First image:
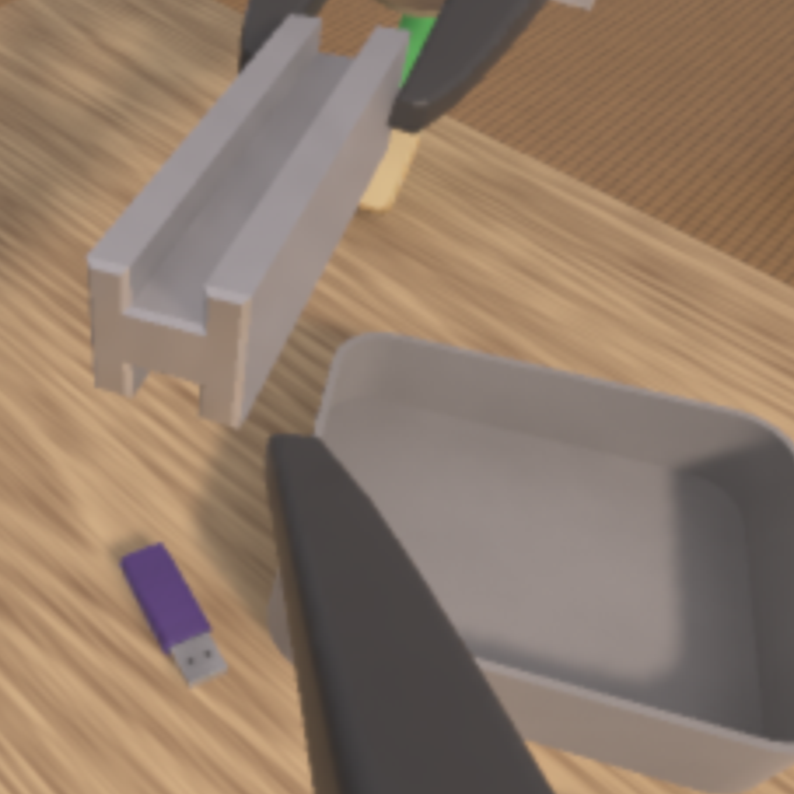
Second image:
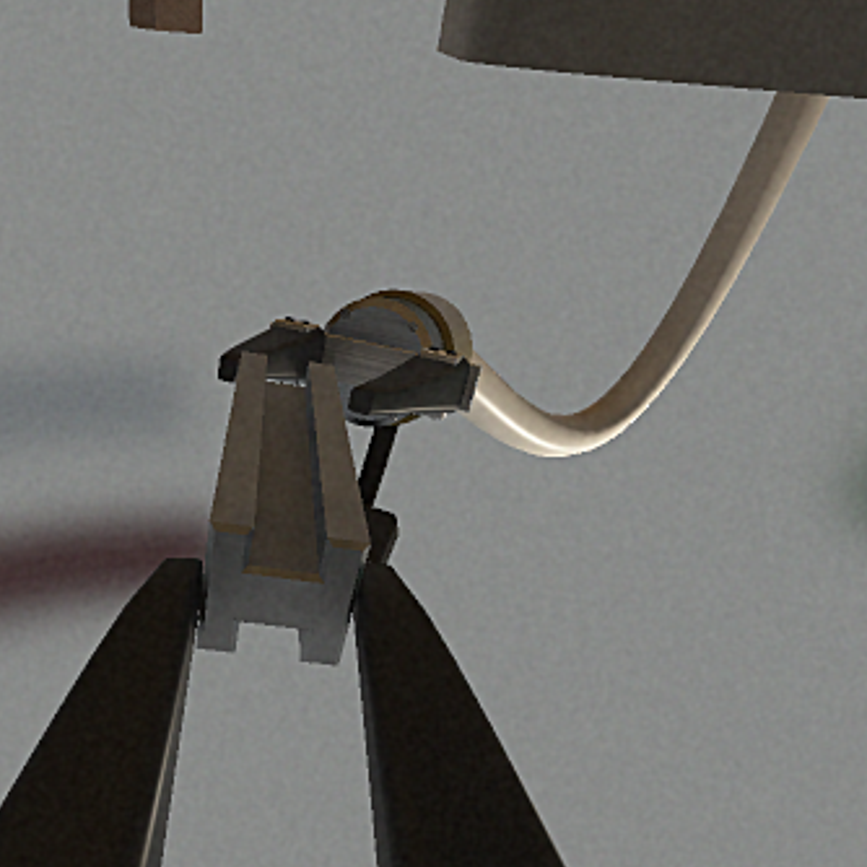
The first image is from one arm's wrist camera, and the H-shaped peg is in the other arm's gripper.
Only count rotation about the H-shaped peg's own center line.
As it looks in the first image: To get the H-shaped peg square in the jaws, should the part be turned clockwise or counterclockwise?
clockwise
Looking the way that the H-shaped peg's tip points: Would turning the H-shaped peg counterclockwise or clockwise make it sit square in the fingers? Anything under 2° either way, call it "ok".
counterclockwise
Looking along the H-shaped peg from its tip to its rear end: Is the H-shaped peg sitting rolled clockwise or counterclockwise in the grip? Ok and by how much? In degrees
counterclockwise, 7.4°
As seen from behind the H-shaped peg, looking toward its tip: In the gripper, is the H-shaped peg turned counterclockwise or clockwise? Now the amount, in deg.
clockwise, 7.4°
